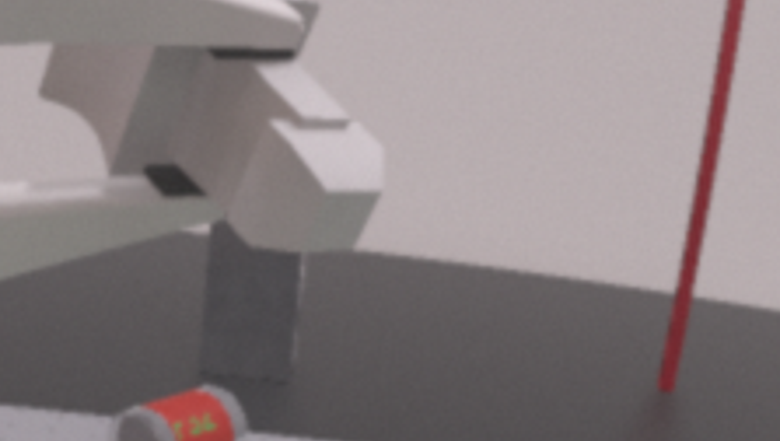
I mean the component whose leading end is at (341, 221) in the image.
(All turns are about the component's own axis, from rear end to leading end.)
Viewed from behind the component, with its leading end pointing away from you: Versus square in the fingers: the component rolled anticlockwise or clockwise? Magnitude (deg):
1° anticlockwise
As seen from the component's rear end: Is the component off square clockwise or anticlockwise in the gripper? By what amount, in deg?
1° anticlockwise
